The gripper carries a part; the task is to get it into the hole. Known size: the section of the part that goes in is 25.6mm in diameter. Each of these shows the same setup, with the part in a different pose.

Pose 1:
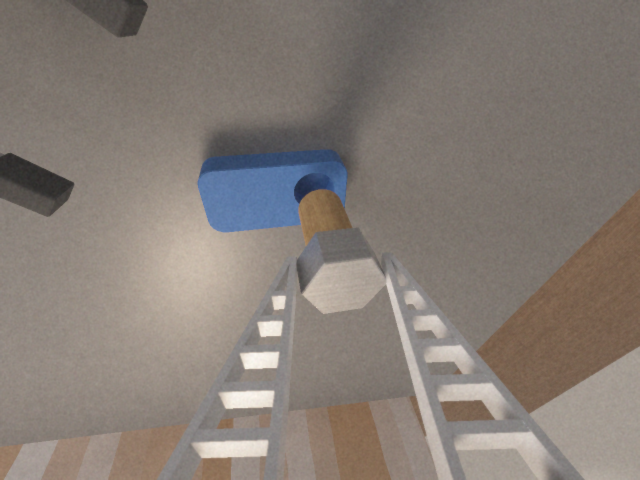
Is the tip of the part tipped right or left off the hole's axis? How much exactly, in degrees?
0°
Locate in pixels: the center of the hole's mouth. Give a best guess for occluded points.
(314, 191)

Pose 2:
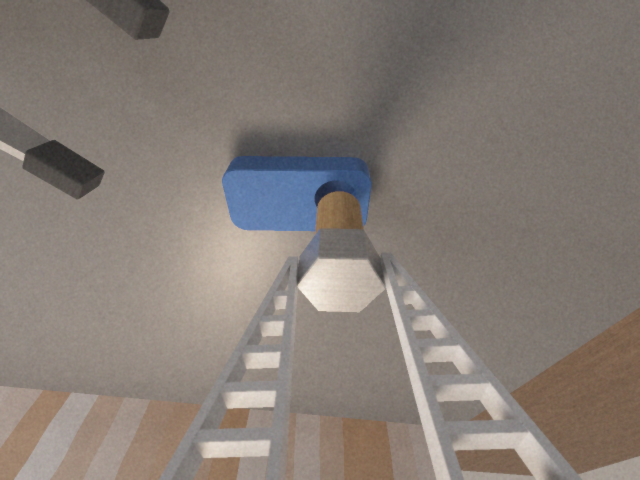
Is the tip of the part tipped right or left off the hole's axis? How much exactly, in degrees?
Right, 1°
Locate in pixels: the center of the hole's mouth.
(335, 199)

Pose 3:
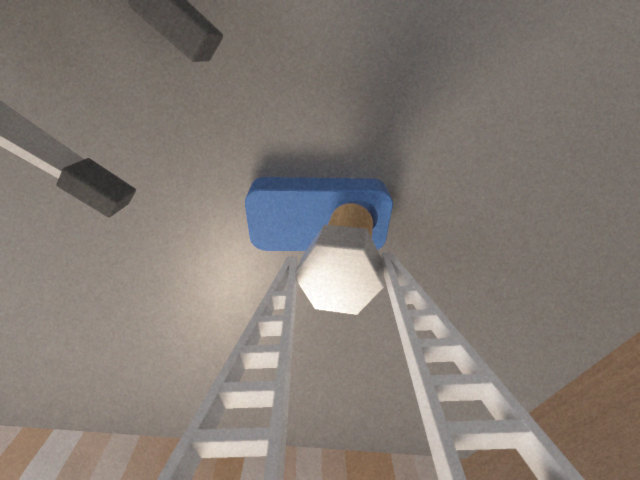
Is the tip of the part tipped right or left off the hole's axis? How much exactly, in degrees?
Right, 9°
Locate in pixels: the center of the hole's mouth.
(356, 219)

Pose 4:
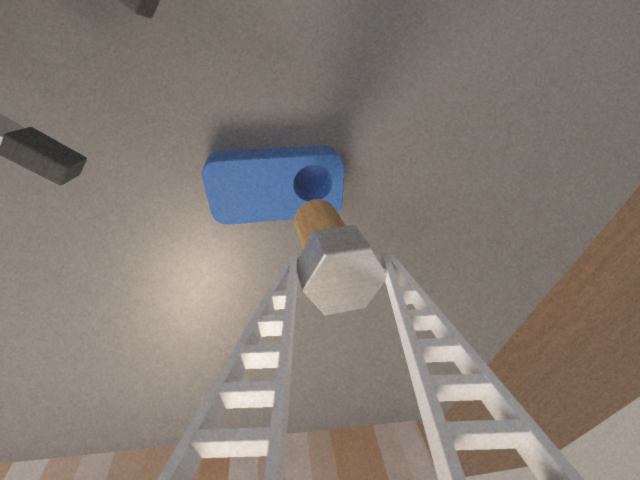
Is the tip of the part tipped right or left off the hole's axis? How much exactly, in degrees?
Left, 4°
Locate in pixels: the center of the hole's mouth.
(313, 184)

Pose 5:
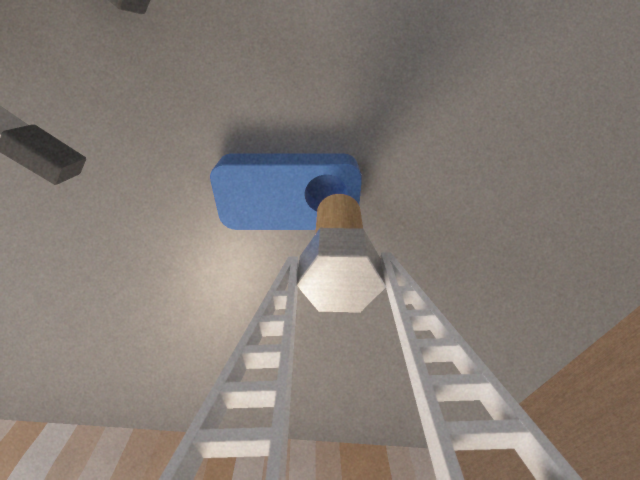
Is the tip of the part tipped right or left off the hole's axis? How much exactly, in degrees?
Right, 3°
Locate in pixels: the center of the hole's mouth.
(326, 194)

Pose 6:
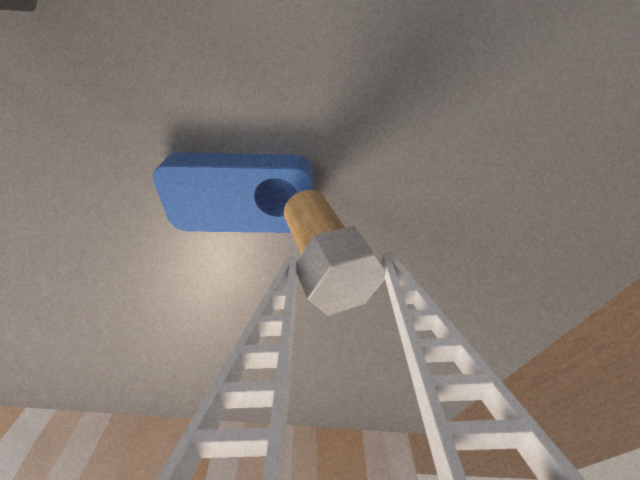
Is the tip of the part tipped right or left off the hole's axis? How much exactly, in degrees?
Left, 20°
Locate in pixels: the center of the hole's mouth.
(276, 198)

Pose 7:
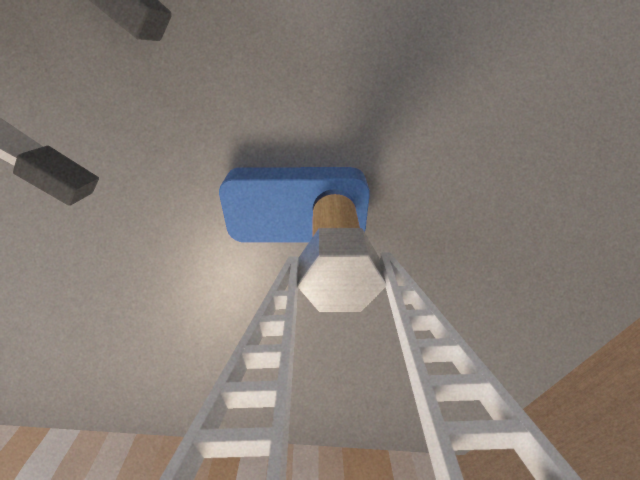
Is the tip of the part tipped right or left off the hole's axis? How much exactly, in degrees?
0°
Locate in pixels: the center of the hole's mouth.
(333, 208)

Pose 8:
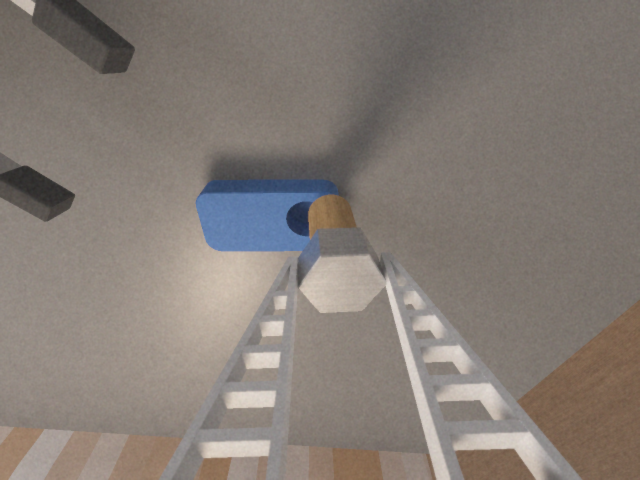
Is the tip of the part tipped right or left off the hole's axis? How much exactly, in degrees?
Left, 3°
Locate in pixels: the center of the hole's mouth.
(306, 219)
